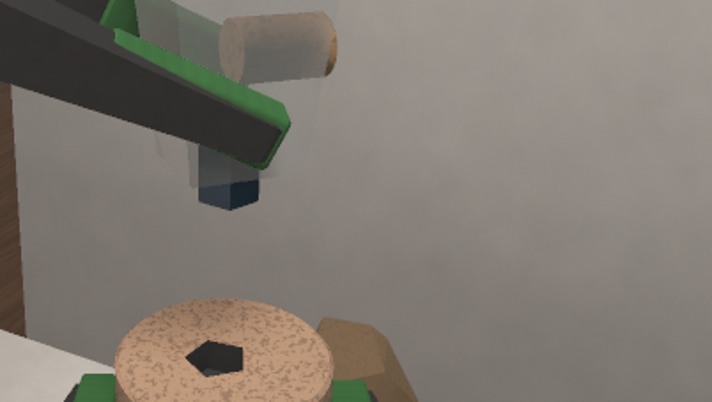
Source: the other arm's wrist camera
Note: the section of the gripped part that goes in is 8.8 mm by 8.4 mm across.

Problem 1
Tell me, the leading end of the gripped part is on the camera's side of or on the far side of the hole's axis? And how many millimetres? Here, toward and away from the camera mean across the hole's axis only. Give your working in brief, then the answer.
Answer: Tip at [227, 198], hole at [216, 358]
Gap along the axis ≈ 27.8 mm
Pushed straight in, it lands at [224, 355]
Its miss has a component of 2.8 px away from the camera
Scale that way ≈ 3.79 px/mm
Offset = 2.8 / 3.79 = 0.7 mm
Final answer: far side, 0.7 mm
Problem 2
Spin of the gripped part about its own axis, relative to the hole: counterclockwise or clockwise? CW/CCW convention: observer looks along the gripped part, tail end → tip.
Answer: counterclockwise
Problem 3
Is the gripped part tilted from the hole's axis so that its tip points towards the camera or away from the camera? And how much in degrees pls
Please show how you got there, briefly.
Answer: Tip at [227, 198]
20 mm back along its center line: [230, 65]
If it were straight, that would be at [230, 67]
The difference has a component of 2.1 px away from the camera
At about 2.25 px/mm, that's 2.1 / 2.25 = 0.9 mm
Its tail end leans asin(0.9 / 20) = 3° that way, so its tip points towards the camera
Final answer: towards, 3 degrees
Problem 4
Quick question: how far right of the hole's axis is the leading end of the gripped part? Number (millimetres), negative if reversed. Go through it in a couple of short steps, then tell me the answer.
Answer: Tip at [227, 198], hole at [216, 358]
Gap along the axis ≈ 27.8 mm
Pushed straight in, it lands at [224, 355]
Its miss has a component of 7.3 px right
Scale that way ≈ 6.31 px/mm
Offset = 7.3 / 6.31 = 1.2 mm
Final answer: +1.2
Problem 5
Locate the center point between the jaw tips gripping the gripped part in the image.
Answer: [261, 100]
